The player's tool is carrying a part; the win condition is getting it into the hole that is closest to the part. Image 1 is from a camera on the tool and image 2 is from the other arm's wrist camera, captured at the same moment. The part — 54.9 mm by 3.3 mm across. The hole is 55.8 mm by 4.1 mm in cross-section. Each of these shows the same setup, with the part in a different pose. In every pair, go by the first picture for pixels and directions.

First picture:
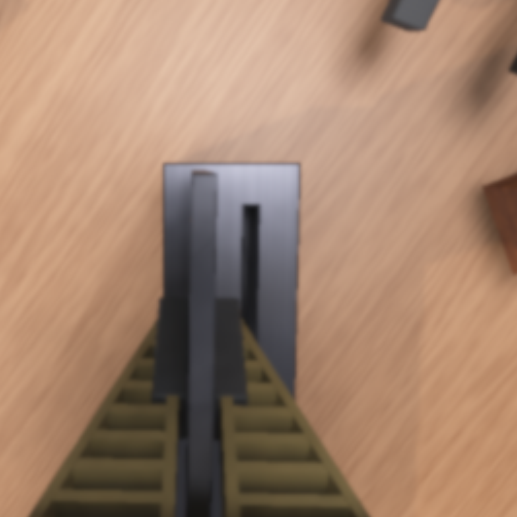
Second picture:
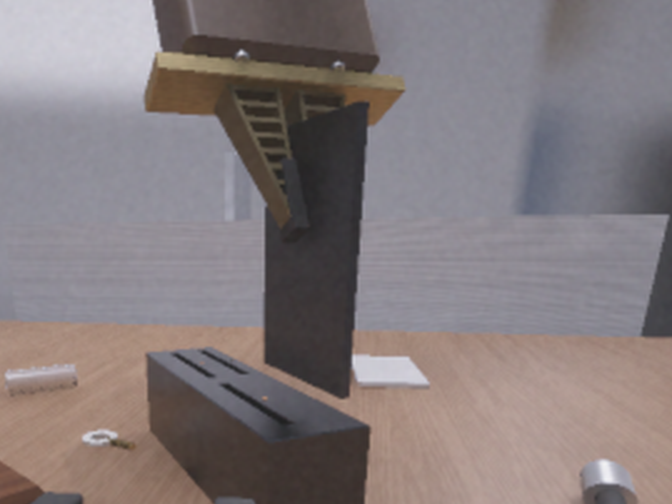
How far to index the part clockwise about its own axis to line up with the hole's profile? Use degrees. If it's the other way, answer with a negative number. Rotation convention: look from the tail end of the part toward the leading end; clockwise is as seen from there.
-1
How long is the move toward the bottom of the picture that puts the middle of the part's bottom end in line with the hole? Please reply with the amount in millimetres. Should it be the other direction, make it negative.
9.9
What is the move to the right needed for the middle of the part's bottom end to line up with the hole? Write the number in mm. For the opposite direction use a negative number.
14.3
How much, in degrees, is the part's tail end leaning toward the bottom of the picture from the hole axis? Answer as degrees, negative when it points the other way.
0

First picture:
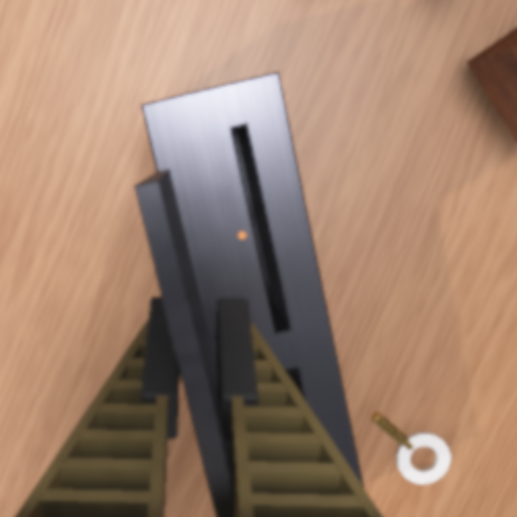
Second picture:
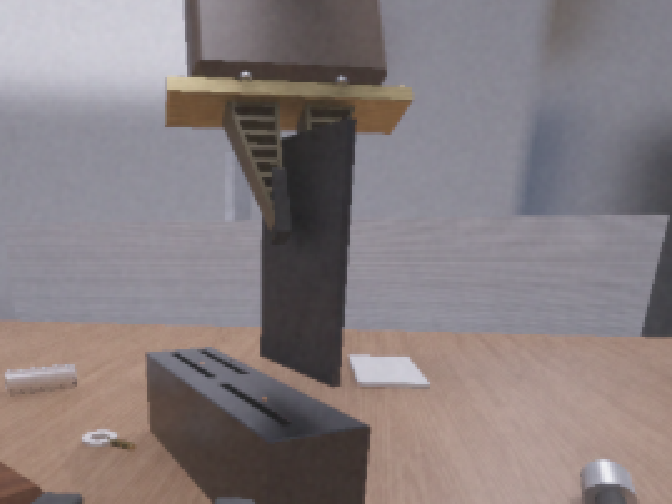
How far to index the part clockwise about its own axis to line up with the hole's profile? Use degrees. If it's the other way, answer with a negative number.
0
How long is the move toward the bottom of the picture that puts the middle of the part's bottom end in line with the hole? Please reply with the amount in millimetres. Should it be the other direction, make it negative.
-10.7
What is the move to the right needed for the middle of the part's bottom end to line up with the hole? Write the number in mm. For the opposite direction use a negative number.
19.2
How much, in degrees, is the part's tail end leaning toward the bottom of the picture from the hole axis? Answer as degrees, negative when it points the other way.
0

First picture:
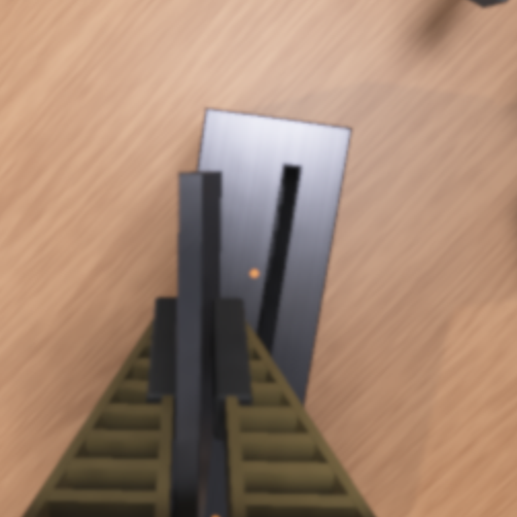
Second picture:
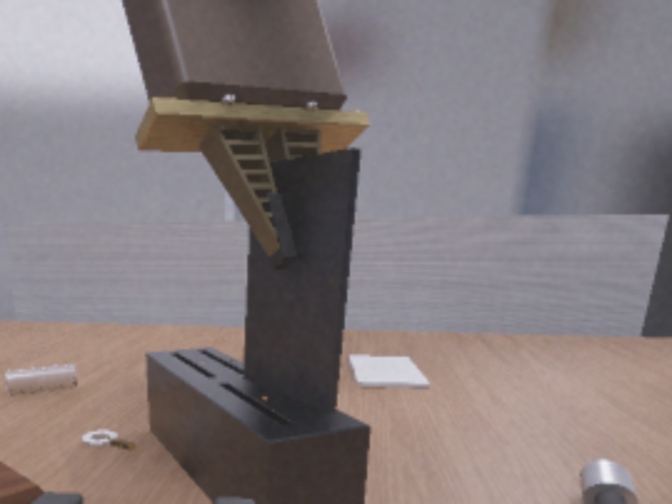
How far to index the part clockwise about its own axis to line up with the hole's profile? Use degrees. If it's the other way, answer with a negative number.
7
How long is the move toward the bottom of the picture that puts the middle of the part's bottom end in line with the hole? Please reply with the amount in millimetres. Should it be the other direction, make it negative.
-1.0
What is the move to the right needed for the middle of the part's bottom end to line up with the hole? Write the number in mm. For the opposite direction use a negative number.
15.3
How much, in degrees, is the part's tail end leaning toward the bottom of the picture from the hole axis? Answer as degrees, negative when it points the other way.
0
